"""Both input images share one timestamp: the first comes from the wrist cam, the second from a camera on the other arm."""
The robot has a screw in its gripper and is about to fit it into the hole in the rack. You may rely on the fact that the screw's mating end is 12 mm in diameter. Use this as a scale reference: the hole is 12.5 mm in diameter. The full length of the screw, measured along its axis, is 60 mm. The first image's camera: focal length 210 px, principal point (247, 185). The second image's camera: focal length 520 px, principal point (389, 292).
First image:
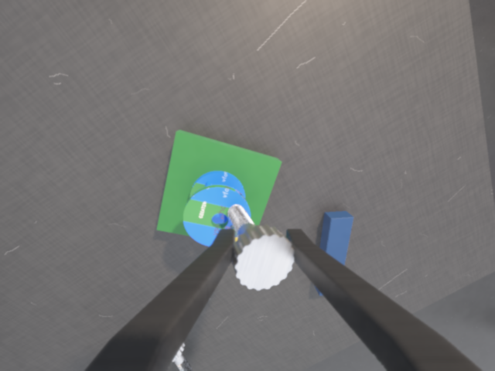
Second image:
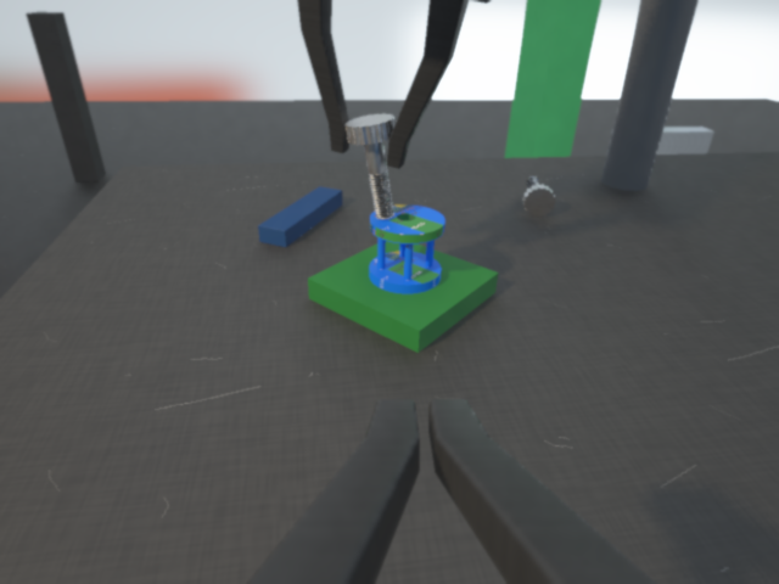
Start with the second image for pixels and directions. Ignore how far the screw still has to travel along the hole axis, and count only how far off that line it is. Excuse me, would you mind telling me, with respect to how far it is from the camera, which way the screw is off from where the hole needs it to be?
Too near the camera

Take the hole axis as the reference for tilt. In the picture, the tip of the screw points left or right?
right

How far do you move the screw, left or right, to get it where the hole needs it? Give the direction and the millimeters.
13.4 mm right

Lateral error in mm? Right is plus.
-13.4 mm

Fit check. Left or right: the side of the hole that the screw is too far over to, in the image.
Left
